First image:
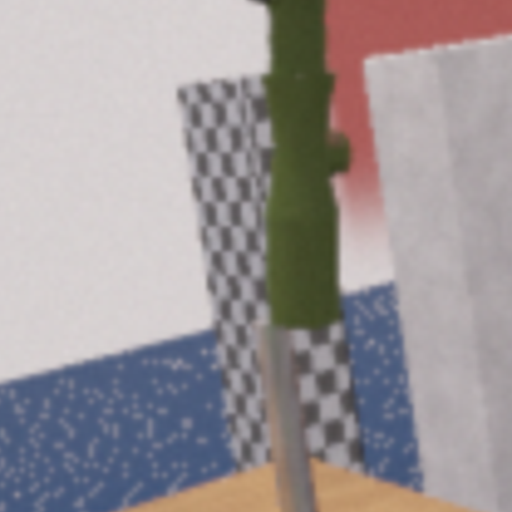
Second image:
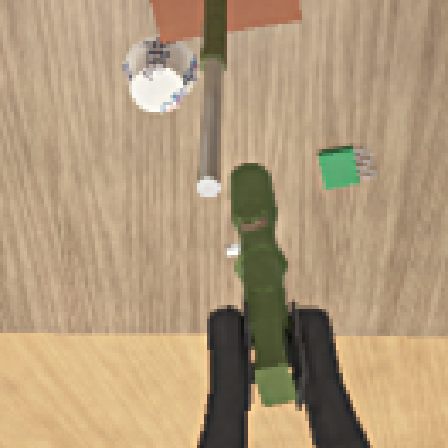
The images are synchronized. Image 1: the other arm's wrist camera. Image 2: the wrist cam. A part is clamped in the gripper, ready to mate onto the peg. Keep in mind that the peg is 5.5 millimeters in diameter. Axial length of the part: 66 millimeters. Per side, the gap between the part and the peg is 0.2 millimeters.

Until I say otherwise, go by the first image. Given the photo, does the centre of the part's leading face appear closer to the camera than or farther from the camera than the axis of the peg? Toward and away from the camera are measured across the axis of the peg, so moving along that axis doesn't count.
Closer
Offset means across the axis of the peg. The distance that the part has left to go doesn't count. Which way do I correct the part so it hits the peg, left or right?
left
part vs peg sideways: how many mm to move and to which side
5 mm, left
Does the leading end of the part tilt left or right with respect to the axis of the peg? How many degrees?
7° left
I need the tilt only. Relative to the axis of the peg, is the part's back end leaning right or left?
Right
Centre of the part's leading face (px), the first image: [304, 322]
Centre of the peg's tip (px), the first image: [270, 319]
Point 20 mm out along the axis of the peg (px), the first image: [249, 181]
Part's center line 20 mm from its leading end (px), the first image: [300, 176]
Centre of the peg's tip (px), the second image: [208, 188]
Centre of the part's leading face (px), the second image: [250, 180]
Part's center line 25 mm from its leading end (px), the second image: [258, 241]
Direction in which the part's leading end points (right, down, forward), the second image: [0.00, -0.65, 0.76]
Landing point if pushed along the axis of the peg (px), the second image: [250, 179]
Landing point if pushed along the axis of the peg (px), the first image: [305, 327]
